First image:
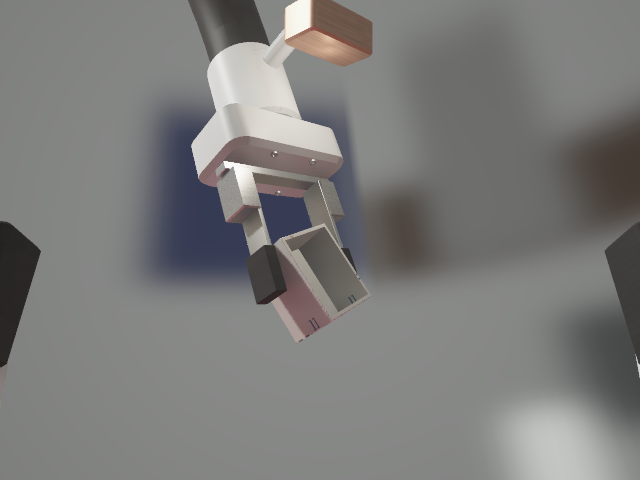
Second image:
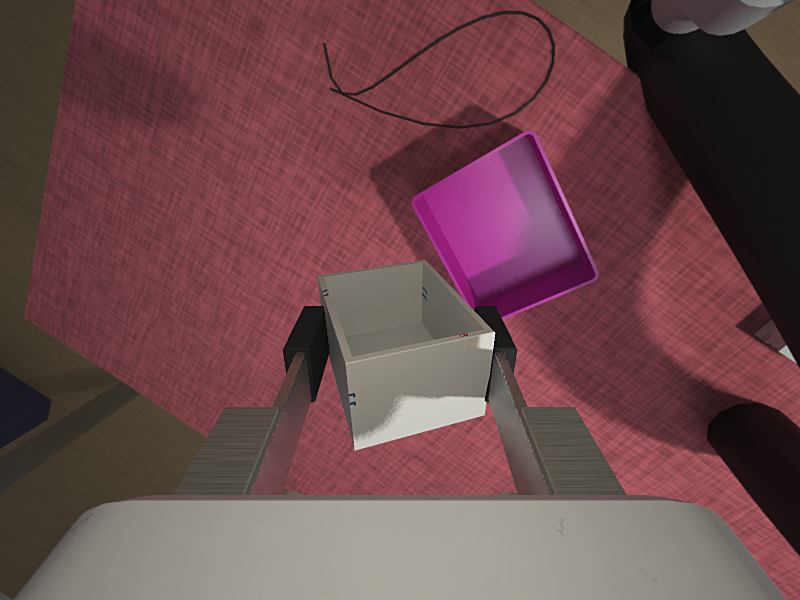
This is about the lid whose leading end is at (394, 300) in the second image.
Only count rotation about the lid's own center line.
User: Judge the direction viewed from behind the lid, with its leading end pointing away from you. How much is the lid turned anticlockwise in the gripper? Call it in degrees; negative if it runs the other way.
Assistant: -18

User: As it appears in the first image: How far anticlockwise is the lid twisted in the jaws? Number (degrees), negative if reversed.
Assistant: 18

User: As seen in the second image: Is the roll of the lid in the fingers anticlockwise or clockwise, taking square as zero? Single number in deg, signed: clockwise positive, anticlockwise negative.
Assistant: -18

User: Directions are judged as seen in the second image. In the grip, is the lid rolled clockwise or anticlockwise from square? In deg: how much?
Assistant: anticlockwise, 18 deg
